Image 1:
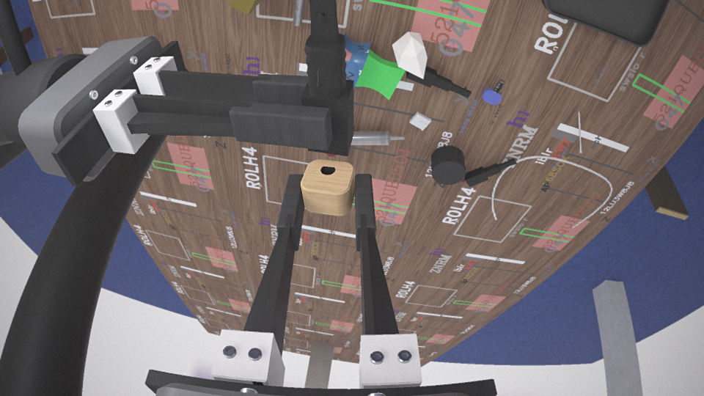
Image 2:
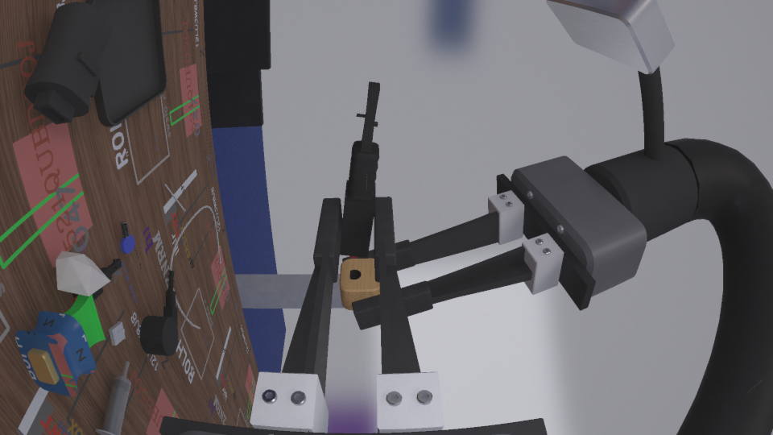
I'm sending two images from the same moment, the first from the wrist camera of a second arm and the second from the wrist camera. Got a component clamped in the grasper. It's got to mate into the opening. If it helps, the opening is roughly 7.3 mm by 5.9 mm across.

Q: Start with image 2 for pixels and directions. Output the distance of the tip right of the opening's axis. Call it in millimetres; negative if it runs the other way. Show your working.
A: Tip at (353, 254), opening at (354, 274)
Gap along the axis ≈ 11.9 mm
Pushed straight in, it lands at (354, 270)
Its miss has a component of 0.4 px right
Scale that way ≈ 1.9 px/mm
Offset = 0.4 / 1.9 = 0.2 mm
Answer: 0.2
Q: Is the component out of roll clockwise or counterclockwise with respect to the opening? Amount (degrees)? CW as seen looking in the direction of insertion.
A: 0°
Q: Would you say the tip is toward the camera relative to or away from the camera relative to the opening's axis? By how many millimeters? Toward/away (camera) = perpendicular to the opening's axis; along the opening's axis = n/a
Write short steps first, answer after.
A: Image 2: tip at (353, 254), opening at (354, 274)
Image 1: tip at (331, 151), opening at (328, 169)
Let g be the gap along the axis, d the offset away from image 2's camera, and s the offset to the right in image 2
s ≈ 0.2 mm
In image 2 it looks 10.2 mm out along the axis: 0.69 g + 0.73 d = 10.2
In image 1 it looks 2.7 mm across the axis (right is positive): 0.98 d - 0.21 s = 2.7
Solving: g = 11.8 mm, d = 2.8 mm
Answer: Away, 2.8 mm
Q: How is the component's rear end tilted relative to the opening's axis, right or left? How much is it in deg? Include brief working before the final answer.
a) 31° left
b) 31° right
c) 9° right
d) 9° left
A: Tip at (353, 254)
50 mm back along its center line: (363, 166)
If it were straight, that would be at (346, 169)
The difference has a component of 17.5 px right
At about 2.32 px/mm, that's 17.5 / 2.32 = 7.5 mm
Its rear end leans asin(7.5 / 50) = 9° that way, so its tip points left
Answer: c
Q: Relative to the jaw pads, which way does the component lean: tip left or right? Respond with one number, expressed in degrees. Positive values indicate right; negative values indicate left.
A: -8
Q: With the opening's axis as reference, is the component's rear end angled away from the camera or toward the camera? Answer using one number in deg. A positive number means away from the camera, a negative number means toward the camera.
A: 3
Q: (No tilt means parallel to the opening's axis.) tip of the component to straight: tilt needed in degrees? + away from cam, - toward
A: +3°
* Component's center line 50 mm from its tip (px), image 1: (326, 62)
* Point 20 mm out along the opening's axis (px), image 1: (324, 137)
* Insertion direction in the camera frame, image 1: [0.03, 0.68, 0.73]
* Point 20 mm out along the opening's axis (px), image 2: (351, 246)
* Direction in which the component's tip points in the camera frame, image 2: [-0.14, 0.82, 0.55]
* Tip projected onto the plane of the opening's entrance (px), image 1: (333, 170)
